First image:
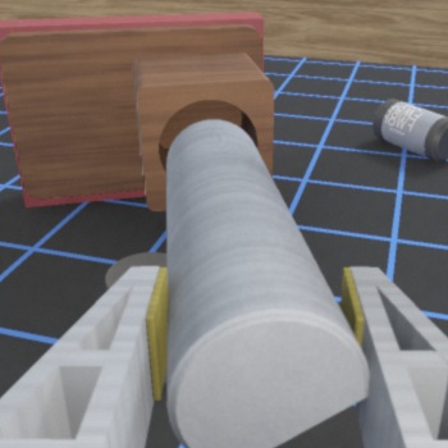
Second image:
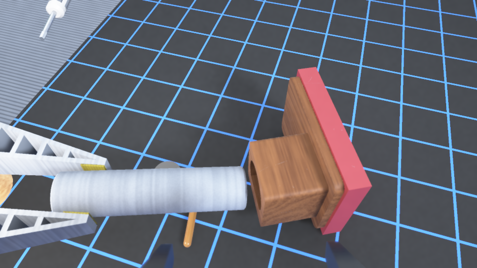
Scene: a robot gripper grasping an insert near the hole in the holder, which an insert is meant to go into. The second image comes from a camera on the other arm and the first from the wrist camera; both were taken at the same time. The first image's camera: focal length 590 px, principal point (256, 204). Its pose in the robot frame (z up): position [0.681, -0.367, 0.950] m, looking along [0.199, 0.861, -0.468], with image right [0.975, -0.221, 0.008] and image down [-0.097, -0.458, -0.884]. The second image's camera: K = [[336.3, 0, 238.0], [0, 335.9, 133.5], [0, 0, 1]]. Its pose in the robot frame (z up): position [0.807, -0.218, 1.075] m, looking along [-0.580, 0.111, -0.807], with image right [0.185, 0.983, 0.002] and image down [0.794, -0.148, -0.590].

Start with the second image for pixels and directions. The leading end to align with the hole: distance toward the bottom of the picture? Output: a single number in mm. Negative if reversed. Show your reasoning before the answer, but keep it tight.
Leading end at (243, 188), hole at (255, 185)
Gap along the axis ≈ 8.0 mm
Pushed straight in, it lands at (255, 186)
Its miss has a component of 1.3 px toward the bottom of the picture
Scale that way ≈ 1.52 px/mm
Offset = 1.3 / 1.52 = 0.9 mm
So: -0.9

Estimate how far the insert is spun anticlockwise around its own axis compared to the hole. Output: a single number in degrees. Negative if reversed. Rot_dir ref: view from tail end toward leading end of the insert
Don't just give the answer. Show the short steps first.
Across its leading end, its midline runs from (242, 201) to (244, 175)
Matched to the hole, that would run from (241, 195) to (245, 180)
So it's rolled about 28° anticlockwise
So: 28

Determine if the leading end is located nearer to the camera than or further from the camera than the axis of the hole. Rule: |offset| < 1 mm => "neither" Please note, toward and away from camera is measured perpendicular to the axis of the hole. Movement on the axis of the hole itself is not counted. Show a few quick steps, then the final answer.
The second image: leading end at (243, 188), hole at (255, 185)
The first image: leading end at (212, 163), hole at (209, 147)
Let g be the gap along the axis, d the offset away from the second image's camera, and s the offset downward in the second image
s ≈ 0.8 mm
In the second image it looks 8.2 mm out along the axis: 0.99 g + 0.14 d = 8.2
In the first image it looks -0.8 mm across the axis (right is positive): -0.71 d + 0.7 s = -0.8
Solving: g = 8.0 mm, d = 1.9 mm
So: further

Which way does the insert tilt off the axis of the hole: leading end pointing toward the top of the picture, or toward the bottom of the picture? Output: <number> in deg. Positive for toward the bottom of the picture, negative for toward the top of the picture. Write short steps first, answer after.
Leading end at (243, 188)
50 mm back along its center line: (166, 191)
If it were straight, that would be at (167, 201)
The difference has a component of 9.8 px toward the top of the picture
At about 1.56 px/mm, that's 9.8 / 1.56 = 6.3 mm
Its tail end leans asin(6.3 / 50) = 7° that way, so its leading end points toward the bottom of the picture
So: 7

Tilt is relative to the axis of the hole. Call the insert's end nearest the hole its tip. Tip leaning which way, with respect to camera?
Away from the camera.
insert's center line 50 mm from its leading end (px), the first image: (227, 224)
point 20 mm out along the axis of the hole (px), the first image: (219, 172)
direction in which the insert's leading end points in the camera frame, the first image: [-0.14, -0.36, 0.92]
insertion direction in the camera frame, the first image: [-0.22, -0.46, 0.86]
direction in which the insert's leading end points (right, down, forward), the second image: [0.99, -0.01, 0.16]
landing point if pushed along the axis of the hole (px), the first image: (208, 154)
